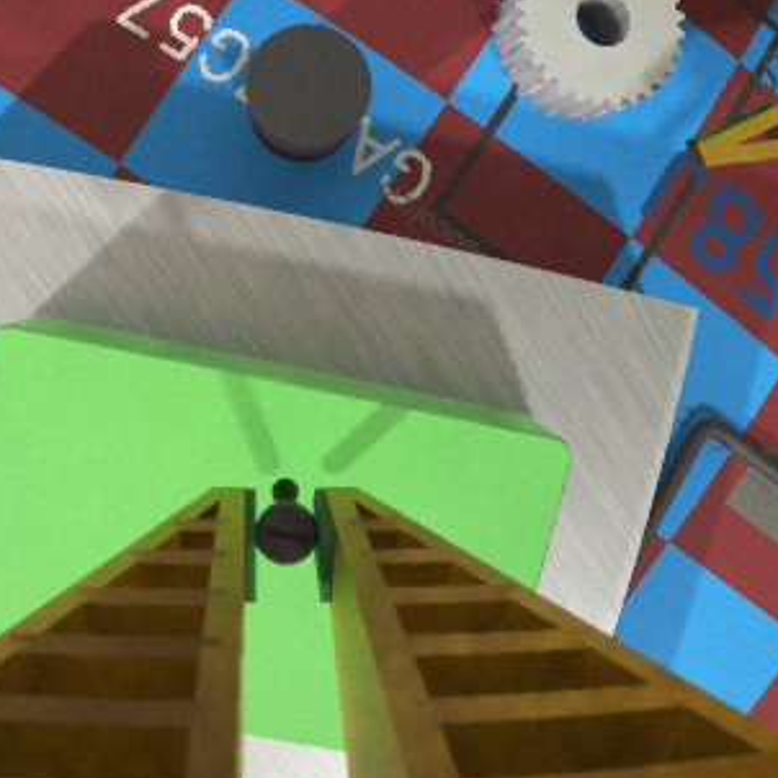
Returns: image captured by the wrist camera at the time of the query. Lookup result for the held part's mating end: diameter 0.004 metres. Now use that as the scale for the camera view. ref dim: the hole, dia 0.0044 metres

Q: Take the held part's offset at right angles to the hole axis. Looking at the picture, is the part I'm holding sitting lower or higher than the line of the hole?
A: lower

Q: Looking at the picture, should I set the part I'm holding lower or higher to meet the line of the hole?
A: higher

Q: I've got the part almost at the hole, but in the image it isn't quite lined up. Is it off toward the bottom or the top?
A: bottom

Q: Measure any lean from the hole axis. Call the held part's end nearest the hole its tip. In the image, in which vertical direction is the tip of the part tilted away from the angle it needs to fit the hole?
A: Down
